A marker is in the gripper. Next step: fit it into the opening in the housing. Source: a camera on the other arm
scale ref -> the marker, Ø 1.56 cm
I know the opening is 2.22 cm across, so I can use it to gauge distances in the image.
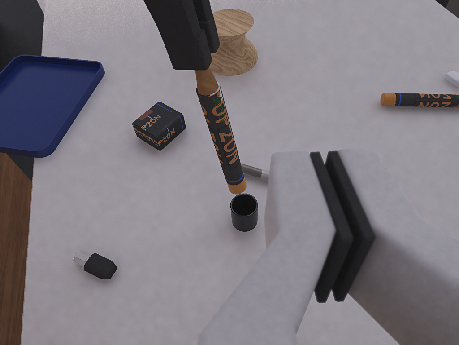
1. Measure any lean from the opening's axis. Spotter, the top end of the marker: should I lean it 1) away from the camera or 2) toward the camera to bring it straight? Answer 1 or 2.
2
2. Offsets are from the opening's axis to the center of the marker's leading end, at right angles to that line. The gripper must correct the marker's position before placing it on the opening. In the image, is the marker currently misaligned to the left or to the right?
To the left
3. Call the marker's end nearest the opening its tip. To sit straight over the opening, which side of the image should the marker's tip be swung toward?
Left
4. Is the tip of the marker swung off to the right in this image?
Yes.
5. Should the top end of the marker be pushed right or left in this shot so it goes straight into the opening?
Right.
